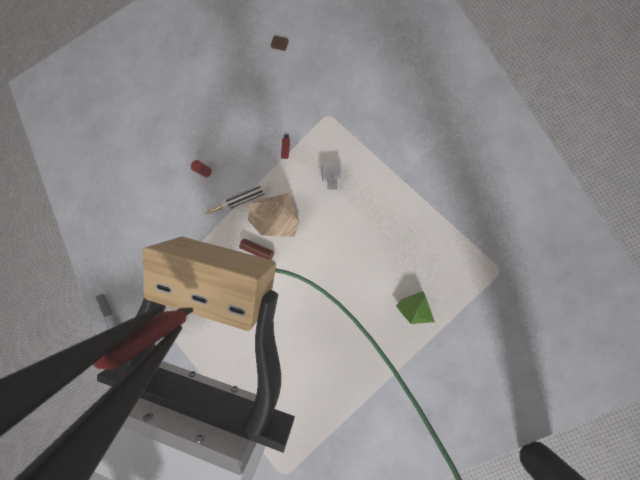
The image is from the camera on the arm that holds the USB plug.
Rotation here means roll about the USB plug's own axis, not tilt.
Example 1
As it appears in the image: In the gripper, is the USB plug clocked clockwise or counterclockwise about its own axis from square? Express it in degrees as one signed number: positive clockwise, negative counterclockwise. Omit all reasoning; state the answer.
26
